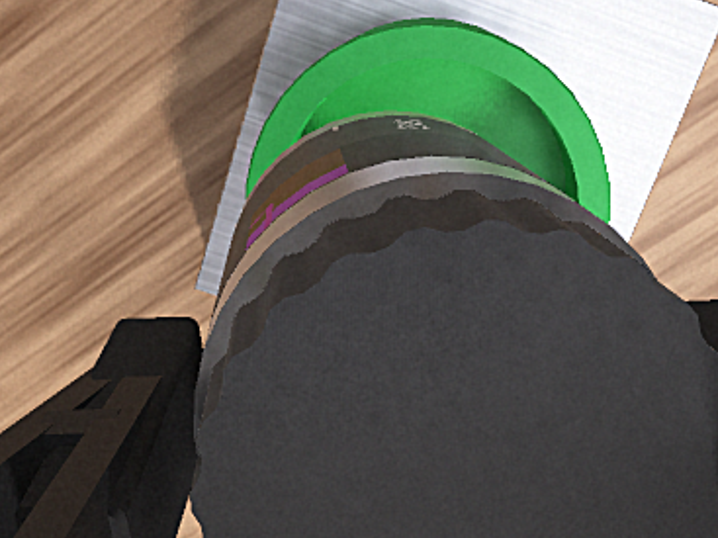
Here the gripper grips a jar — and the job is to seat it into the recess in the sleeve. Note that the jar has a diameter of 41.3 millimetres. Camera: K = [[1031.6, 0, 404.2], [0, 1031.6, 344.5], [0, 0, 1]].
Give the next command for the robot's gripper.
Swing the jar's back end 7 deg left, pivoting on its leading end. Shift the jar 5 mm right. Then push it straight in.
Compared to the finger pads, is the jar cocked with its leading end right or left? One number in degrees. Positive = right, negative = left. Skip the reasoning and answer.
-7
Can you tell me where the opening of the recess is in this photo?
(427, 214)
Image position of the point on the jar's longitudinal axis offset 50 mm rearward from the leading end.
(443, 411)
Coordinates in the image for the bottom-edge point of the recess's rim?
(426, 357)
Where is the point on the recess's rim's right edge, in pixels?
(578, 215)
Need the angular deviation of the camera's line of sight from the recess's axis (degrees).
11 deg
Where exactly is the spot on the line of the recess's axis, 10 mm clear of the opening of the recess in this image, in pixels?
(427, 227)
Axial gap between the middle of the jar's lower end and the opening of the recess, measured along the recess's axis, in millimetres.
Can't tell exactly from nearly end-on: roughly 30 to 48 mm. A look from the side would help.
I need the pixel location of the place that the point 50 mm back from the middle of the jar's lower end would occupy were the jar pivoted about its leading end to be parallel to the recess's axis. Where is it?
(370, 418)
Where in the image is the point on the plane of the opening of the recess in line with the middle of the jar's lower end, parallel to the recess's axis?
(397, 214)
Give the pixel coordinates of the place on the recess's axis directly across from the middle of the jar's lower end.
(427, 270)
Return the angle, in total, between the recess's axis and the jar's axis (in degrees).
7 deg
